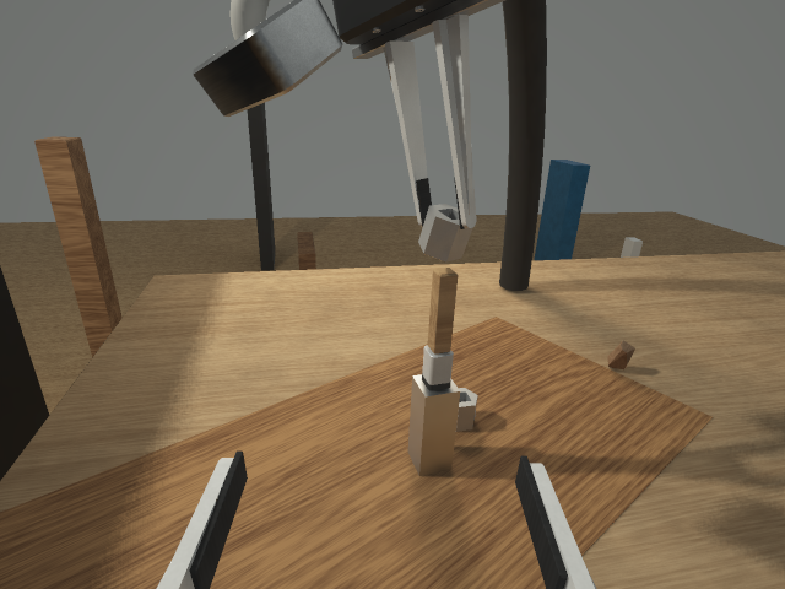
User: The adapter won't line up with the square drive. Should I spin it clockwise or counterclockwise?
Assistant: Spin it 25° clockwise.

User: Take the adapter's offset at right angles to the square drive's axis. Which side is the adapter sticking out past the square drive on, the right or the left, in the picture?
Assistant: left

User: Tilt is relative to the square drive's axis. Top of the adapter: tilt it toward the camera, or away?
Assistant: Away

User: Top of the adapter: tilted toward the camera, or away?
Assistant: Toward

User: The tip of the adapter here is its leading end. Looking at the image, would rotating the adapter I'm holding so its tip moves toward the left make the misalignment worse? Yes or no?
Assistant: Yes
